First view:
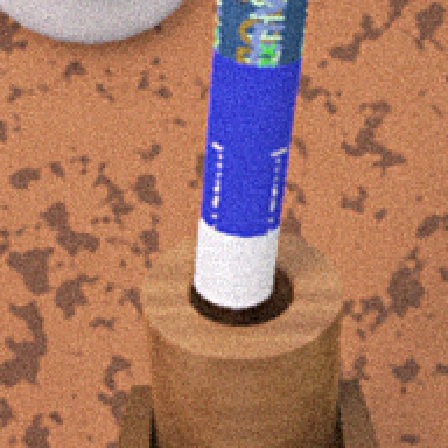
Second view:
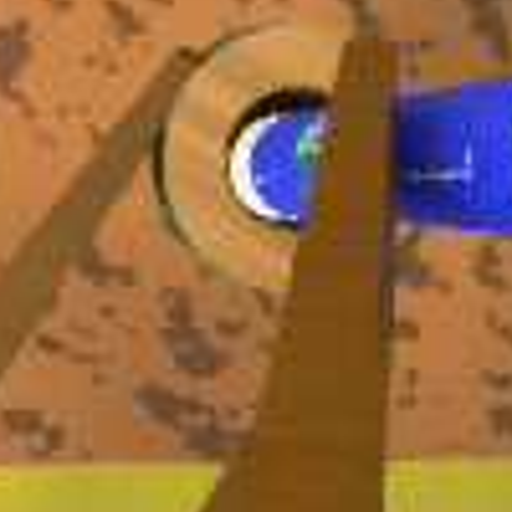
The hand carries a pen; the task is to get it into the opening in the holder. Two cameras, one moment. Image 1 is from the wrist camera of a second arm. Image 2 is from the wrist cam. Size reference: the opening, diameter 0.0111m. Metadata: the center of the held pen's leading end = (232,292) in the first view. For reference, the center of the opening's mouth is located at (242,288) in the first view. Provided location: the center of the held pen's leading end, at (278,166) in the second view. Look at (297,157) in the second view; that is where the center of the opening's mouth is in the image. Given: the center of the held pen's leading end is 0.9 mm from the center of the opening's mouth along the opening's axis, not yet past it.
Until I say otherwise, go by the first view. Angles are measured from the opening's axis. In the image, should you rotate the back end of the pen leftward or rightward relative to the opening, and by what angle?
Leftward, 7°
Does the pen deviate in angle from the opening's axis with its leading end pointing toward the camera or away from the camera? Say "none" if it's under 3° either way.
toward
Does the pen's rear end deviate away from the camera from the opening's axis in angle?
yes
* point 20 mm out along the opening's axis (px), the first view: (237,127)
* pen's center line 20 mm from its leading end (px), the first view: (251,118)
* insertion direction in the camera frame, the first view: [0.02, 0.78, 0.63]
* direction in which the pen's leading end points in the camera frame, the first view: [-0.09, 0.84, 0.54]
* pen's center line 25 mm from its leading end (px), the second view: (346,163)
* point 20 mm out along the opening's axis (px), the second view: (310,161)
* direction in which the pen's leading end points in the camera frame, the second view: [-0.27, 0.17, 0.95]
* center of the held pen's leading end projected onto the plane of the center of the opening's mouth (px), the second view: (277,166)
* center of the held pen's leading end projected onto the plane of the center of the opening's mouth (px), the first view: (232,298)
